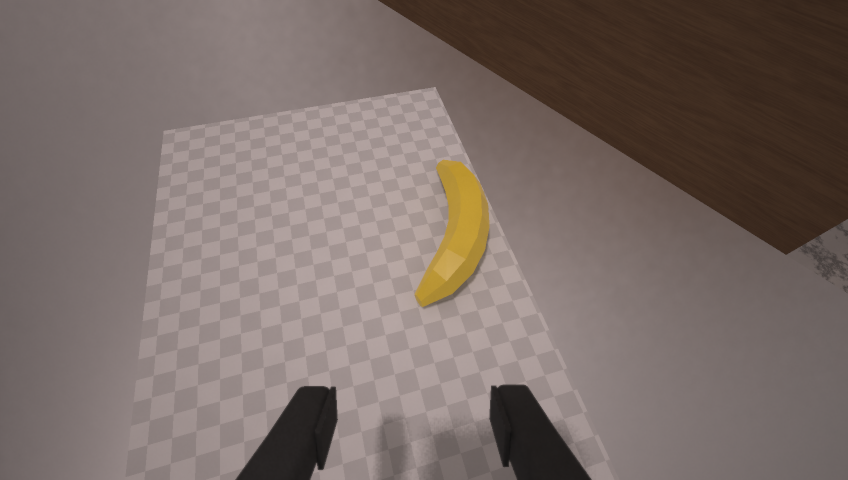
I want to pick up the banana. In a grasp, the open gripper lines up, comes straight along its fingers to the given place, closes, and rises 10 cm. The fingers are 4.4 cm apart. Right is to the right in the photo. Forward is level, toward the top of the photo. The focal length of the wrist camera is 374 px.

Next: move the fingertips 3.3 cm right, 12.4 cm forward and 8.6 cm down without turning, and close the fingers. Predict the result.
It's held firmly, and lifts cleanly.
